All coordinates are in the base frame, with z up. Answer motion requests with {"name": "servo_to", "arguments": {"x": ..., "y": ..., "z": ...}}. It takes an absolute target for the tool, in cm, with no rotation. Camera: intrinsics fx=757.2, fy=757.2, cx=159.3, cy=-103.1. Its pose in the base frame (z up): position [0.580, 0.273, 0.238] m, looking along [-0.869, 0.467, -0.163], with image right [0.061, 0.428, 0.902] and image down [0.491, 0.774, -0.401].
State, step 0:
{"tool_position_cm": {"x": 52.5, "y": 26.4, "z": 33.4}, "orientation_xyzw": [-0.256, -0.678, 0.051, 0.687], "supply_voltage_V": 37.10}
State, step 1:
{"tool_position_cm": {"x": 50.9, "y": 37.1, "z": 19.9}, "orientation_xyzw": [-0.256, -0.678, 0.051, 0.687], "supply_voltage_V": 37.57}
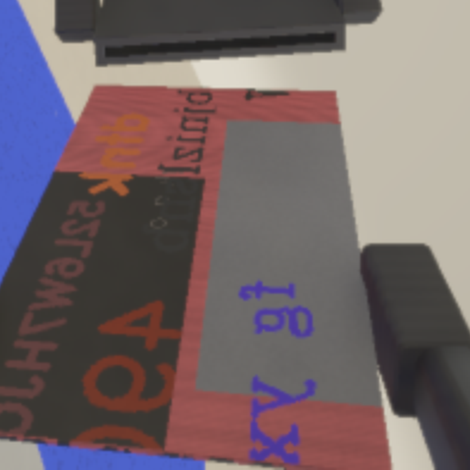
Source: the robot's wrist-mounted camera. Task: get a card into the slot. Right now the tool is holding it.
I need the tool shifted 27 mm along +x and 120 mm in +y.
{"name": "servo_to", "arguments": {"x": 53.6, "y": 49.1, "z": 19.9}}
